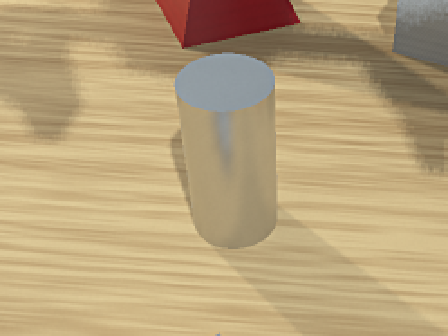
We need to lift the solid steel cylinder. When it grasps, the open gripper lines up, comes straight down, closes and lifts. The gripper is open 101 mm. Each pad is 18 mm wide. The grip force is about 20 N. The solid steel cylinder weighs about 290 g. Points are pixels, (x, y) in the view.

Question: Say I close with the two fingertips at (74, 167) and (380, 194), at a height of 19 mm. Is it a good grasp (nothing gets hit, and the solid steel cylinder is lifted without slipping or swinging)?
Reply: Yes.
